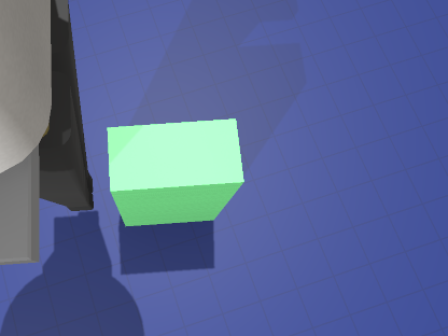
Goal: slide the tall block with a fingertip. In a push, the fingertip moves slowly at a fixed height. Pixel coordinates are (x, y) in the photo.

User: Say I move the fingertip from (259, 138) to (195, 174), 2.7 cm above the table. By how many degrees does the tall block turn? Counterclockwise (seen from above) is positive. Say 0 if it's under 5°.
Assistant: 0
